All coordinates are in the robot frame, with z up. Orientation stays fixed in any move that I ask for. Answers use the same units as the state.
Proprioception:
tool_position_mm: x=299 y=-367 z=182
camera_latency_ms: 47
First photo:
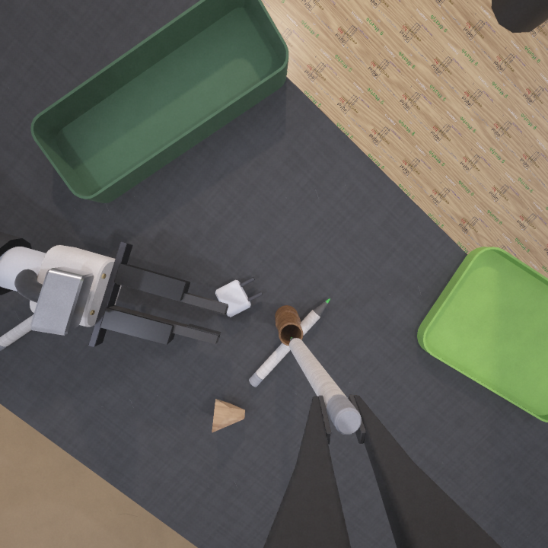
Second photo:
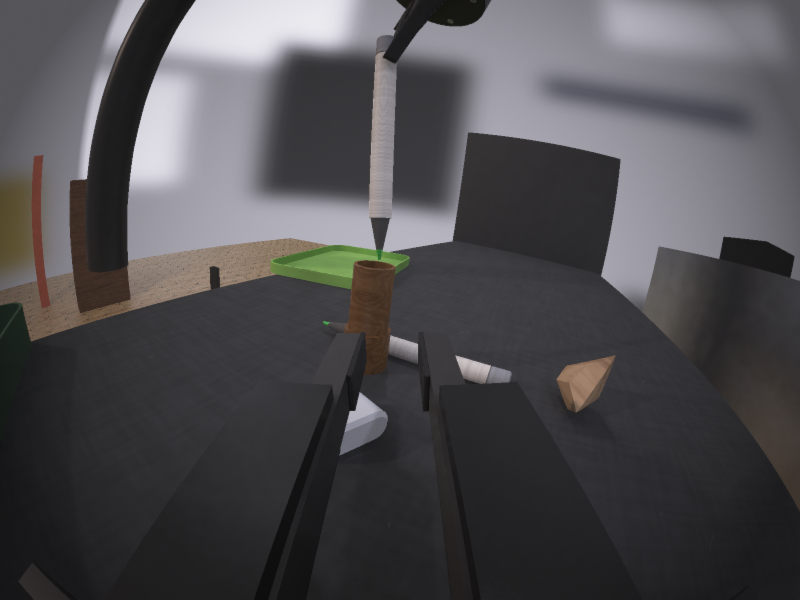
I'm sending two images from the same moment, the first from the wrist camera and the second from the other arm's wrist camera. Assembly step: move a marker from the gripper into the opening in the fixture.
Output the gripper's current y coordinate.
-367 mm
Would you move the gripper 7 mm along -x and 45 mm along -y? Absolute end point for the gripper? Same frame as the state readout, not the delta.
x=292 y=-412 z=182
